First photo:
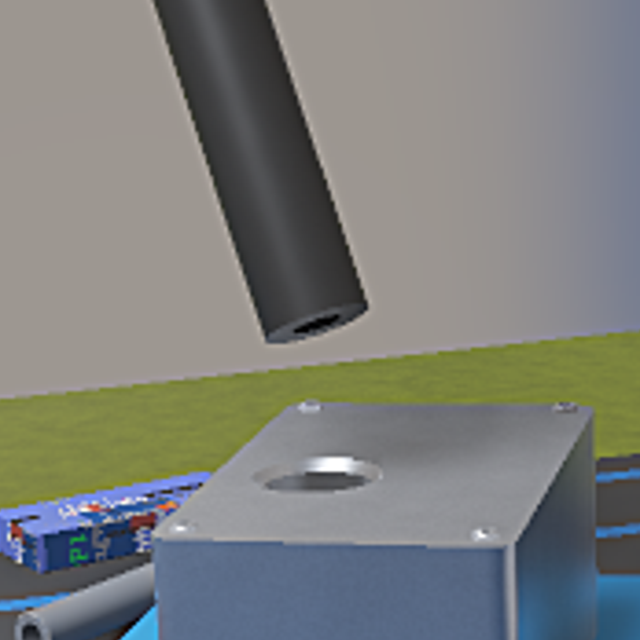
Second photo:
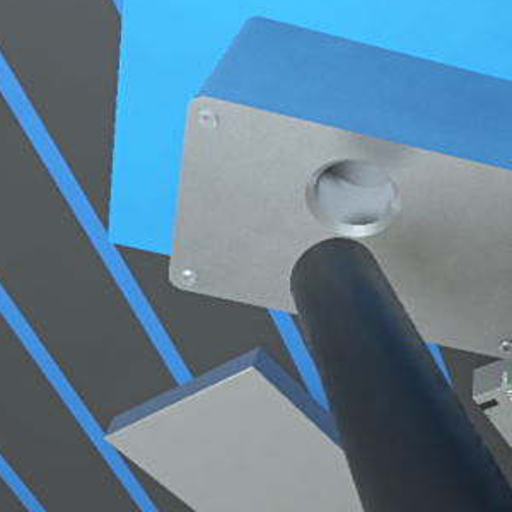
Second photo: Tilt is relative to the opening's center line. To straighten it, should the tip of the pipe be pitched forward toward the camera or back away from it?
The tip should be pitched forward toward the camera.

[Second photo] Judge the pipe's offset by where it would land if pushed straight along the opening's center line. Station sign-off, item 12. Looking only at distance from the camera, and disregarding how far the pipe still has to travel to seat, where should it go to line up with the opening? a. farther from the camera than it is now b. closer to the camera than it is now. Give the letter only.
b

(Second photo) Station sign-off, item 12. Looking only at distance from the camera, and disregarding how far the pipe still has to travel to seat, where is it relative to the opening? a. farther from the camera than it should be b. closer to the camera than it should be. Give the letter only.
a

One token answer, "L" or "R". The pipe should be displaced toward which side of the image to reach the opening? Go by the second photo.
L

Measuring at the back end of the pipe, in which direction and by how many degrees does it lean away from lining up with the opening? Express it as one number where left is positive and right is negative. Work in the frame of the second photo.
-16.9°

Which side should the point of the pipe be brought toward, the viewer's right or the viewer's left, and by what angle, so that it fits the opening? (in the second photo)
The viewer's right, 16.9°
